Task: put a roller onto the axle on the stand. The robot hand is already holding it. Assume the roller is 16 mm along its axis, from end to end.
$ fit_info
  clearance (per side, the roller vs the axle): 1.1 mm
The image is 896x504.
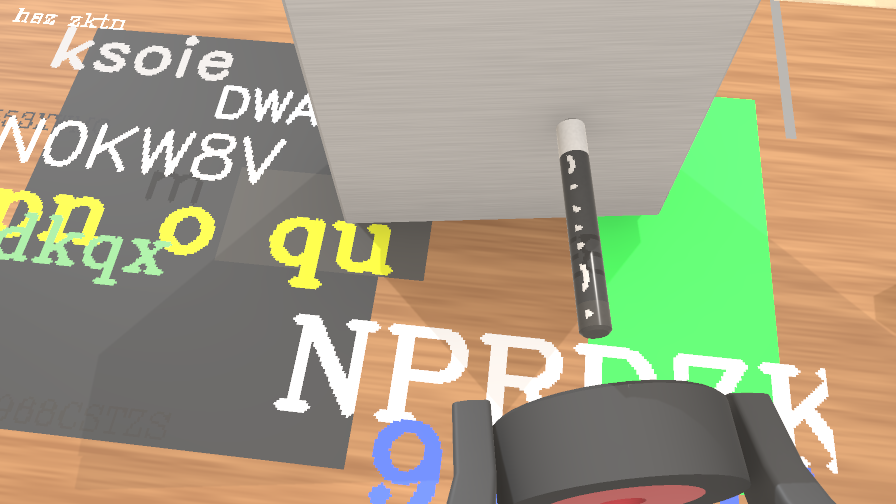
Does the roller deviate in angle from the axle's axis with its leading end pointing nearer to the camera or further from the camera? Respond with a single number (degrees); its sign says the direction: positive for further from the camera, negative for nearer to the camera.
+1
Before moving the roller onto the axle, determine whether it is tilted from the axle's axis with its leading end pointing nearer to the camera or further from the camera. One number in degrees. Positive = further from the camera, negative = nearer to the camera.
+1
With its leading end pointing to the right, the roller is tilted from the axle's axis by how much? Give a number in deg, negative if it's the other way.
-4
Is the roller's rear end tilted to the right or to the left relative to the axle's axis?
Right
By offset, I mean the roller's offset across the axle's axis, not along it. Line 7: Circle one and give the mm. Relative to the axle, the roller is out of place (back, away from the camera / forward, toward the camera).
Forward, toward the camera, 1.8 mm
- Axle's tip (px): [596, 334]
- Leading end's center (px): [605, 418]
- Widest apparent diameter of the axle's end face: 26 px
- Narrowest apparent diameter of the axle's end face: 9 px
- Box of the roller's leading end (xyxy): [489, 378, 726, 448]
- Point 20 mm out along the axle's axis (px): [608, 432]
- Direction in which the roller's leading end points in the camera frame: [-0.08, -0.87, 0.48]
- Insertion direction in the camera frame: [-0.02, -0.89, 0.46]
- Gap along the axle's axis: 17.7 mm
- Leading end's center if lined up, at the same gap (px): [606, 420]
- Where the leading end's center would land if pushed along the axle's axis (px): [594, 331]
